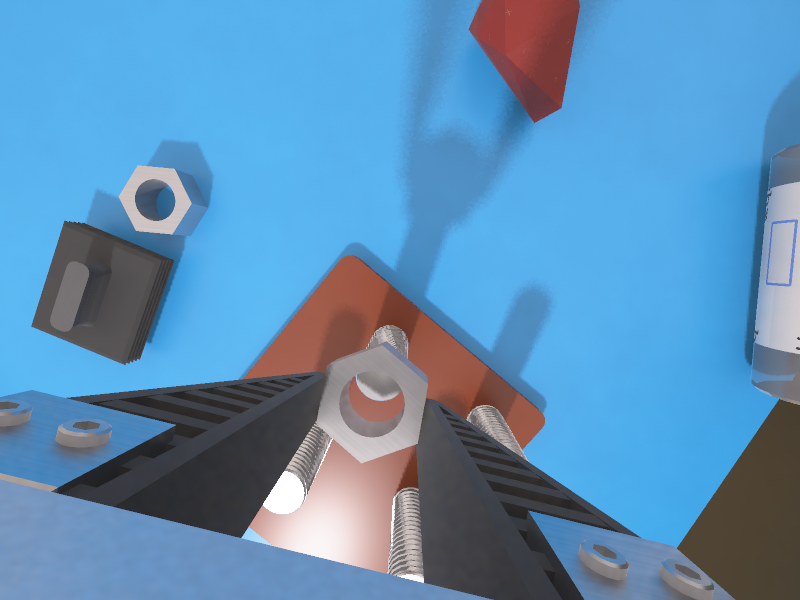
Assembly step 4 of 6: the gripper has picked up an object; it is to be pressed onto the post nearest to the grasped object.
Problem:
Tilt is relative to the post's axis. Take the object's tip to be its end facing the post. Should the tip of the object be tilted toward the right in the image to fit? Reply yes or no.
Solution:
no
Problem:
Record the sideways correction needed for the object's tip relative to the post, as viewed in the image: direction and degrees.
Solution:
Left, 3°
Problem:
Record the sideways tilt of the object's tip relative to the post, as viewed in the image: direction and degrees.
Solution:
Right, 3°
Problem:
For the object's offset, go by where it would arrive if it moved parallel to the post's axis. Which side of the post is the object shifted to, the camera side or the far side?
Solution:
The far side, 2.6 mm.
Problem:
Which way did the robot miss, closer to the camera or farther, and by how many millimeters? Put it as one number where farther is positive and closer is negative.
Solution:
+2.6 mm
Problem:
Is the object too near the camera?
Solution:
No
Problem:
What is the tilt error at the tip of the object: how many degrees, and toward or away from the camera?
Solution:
7° away from the camera
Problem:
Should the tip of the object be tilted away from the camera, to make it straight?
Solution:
No
